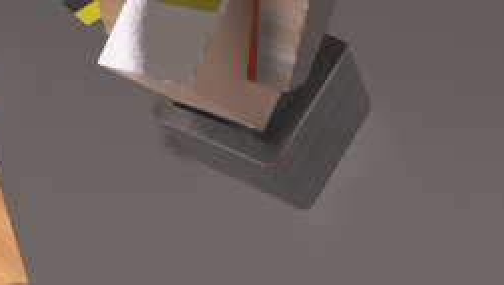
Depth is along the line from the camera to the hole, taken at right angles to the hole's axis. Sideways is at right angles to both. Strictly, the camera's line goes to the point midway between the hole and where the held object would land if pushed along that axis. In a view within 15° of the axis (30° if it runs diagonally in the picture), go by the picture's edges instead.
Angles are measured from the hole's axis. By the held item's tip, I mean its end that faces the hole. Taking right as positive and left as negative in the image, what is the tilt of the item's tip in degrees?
12.5°
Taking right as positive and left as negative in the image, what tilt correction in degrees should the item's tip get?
-12.5°
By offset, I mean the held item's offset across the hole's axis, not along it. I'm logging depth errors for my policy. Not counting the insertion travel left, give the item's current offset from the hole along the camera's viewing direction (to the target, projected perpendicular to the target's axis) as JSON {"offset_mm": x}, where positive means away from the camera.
{"offset_mm": -0.8}
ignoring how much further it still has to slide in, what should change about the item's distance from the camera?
make it farther
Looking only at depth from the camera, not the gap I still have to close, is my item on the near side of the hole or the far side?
It's on the near side.
